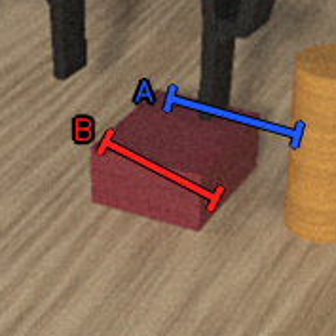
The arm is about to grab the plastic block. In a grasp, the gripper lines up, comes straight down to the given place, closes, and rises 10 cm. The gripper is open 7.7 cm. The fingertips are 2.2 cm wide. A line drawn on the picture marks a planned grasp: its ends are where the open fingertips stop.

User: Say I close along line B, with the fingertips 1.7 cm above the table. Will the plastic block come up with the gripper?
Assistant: Yes
